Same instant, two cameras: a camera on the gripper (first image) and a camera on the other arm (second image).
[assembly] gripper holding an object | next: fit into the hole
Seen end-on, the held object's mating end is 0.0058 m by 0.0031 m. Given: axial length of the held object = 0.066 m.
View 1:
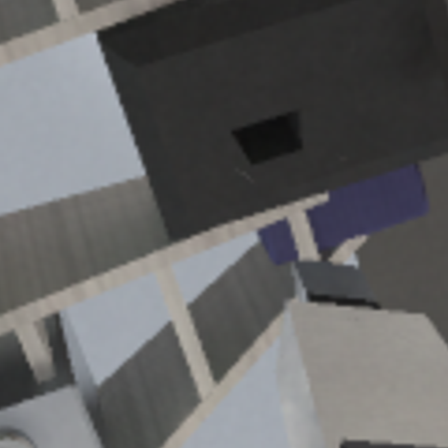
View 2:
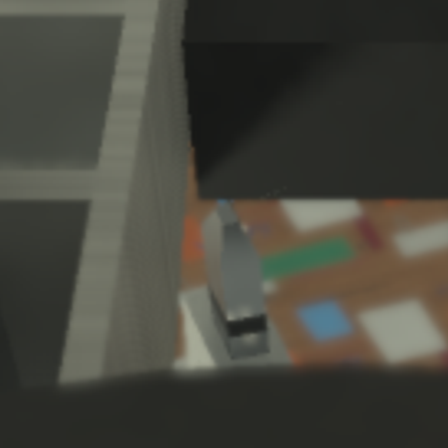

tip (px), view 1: (318, 267)
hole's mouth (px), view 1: (271, 138)
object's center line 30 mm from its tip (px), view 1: (382, 419)
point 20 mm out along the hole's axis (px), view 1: (305, 218)
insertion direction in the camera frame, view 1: [-0.24, -0.52, 0.82]
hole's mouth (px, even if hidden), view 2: (313, 92)
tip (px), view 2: (226, 214)
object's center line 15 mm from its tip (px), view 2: (238, 324)
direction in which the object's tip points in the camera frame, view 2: [-0.02, -0.76, -0.65]
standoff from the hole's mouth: 14 mm
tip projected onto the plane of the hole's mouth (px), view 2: (216, 91)
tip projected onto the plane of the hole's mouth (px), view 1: (293, 209)
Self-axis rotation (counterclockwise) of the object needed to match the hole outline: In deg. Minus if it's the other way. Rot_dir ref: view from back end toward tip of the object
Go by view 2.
26
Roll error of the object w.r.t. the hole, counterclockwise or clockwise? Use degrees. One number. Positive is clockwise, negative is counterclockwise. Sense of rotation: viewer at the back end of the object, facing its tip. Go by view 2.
26
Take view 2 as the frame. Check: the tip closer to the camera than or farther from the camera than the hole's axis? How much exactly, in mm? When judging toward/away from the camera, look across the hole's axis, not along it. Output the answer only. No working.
farther, 1 mm
